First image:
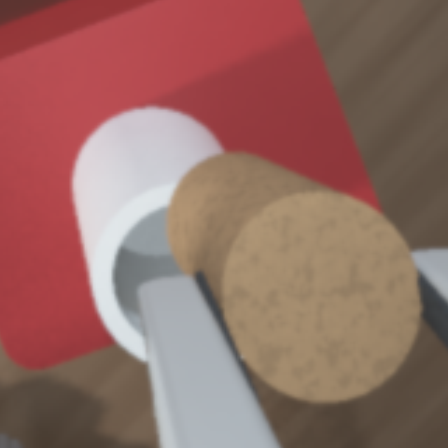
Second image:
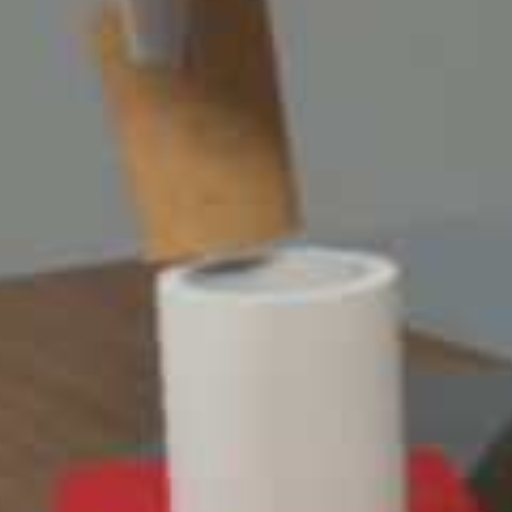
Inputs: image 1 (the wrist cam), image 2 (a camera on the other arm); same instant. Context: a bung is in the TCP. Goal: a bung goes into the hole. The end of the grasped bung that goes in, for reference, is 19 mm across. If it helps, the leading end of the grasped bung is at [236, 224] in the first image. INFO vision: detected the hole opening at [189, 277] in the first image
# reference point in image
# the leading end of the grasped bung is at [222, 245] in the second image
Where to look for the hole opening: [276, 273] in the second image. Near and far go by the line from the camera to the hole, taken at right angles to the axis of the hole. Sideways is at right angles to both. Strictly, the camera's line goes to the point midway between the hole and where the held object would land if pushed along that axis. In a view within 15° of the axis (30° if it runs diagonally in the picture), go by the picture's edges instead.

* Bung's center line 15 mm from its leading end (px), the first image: [277, 259]
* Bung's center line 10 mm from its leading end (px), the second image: [204, 156]
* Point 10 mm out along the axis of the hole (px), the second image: [271, 179]
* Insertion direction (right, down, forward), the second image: [0.06, 0.99, 0.13]
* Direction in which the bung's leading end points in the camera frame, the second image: [0.19, 0.98, 0.00]
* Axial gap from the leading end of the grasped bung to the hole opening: 2 mm
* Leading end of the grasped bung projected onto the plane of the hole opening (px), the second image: [223, 261]
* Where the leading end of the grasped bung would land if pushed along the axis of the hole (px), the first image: [233, 218]
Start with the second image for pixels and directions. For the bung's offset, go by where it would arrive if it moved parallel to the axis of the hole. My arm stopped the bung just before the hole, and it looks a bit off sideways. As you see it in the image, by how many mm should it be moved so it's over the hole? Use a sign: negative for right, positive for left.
-6 mm
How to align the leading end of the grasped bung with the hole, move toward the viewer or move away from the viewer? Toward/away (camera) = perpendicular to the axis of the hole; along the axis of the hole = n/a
Toward
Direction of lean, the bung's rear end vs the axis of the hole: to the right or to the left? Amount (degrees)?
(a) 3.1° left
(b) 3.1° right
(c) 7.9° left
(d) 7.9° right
c
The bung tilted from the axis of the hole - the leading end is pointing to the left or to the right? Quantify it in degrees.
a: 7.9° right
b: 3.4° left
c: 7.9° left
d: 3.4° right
a
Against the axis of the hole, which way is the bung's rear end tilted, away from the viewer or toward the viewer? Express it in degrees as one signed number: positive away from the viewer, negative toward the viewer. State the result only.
+7.1
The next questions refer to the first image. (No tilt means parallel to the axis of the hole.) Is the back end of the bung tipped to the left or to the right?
right
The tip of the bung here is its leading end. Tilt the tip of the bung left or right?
Right
